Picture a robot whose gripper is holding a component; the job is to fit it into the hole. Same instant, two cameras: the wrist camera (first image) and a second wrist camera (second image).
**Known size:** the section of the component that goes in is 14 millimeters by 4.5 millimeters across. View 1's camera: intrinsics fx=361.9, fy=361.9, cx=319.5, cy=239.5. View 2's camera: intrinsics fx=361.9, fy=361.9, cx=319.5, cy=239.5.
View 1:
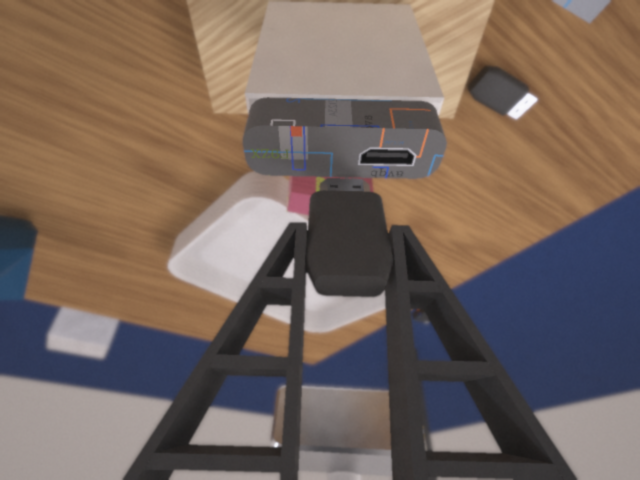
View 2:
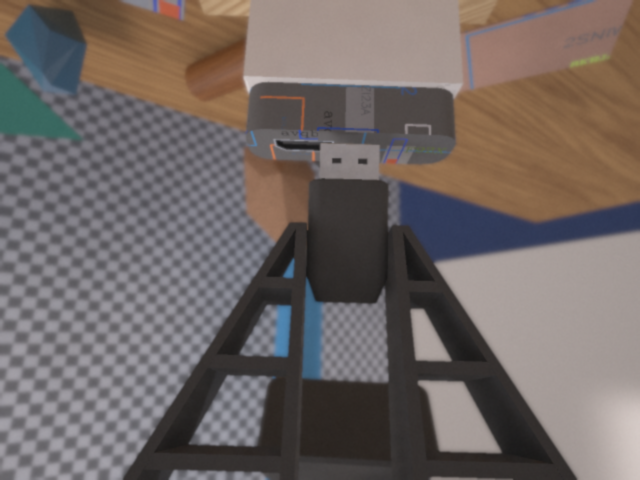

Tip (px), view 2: [349, 146]
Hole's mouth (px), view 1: [387, 156]
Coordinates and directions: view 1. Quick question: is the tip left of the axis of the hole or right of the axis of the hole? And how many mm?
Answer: Left, 13 mm
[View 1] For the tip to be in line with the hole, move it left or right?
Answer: Right
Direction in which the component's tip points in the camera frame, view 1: [0.02, -0.68, 0.73]
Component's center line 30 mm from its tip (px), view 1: [348, 260]
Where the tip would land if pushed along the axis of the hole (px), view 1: [344, 176]
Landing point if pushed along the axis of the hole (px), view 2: [349, 133]
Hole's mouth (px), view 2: [304, 145]
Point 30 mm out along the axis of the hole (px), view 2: [298, 257]
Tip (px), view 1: [344, 184]
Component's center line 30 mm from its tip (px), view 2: [346, 270]
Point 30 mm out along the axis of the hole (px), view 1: [401, 243]
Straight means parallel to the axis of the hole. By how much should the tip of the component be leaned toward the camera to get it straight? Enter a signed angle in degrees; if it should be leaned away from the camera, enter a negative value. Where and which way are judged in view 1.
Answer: 9°
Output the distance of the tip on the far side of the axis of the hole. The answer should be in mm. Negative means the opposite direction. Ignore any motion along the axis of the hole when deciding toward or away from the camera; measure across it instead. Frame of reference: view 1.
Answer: 5
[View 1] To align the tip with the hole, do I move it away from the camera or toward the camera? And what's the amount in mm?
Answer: Toward, 5 mm
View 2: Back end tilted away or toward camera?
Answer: away
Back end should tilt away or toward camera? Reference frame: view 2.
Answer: toward
